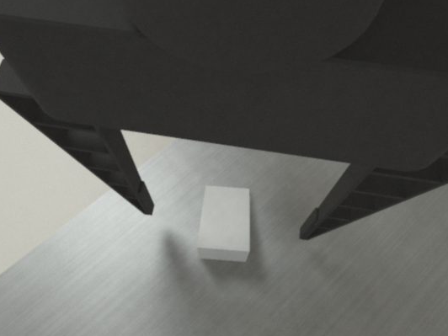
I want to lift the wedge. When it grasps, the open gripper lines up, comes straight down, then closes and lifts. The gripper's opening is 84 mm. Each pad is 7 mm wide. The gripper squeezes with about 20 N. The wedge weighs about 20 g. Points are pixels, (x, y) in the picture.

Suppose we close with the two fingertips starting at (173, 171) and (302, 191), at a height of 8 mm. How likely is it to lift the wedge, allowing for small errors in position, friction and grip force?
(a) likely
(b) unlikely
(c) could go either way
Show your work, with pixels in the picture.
Way in: clear.
Between the pads: nothing. They close 4 mm short of it.
Answer: b
